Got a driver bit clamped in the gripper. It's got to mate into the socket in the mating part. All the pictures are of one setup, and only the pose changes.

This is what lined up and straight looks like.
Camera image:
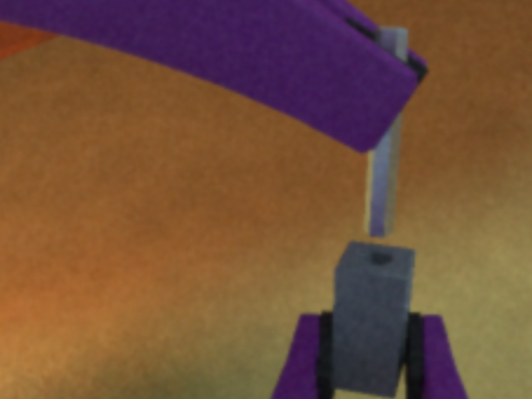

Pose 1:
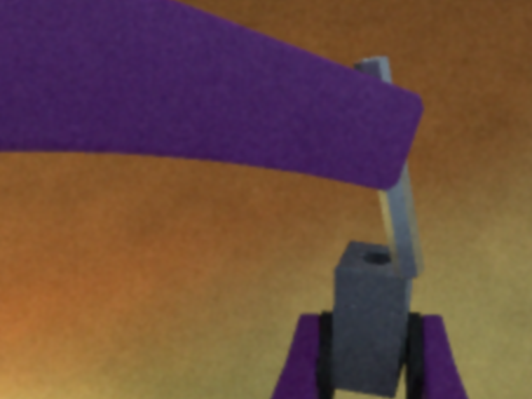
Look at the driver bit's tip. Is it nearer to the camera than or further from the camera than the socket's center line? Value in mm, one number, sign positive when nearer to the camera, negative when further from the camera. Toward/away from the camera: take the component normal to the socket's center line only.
7
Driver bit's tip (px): (409, 274)
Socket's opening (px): (376, 257)
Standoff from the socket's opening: 1 mm

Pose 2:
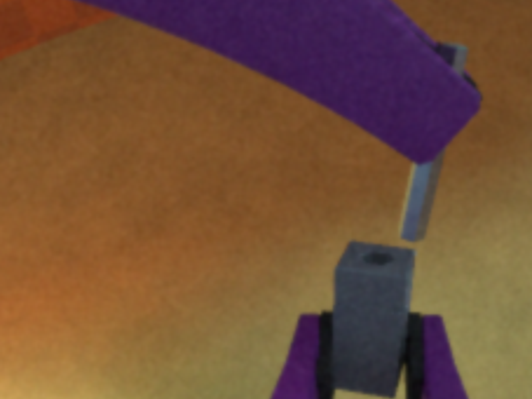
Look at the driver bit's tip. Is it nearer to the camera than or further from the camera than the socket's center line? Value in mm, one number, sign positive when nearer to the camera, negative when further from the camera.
-3
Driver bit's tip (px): (410, 236)
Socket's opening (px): (376, 257)
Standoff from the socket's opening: 3 mm
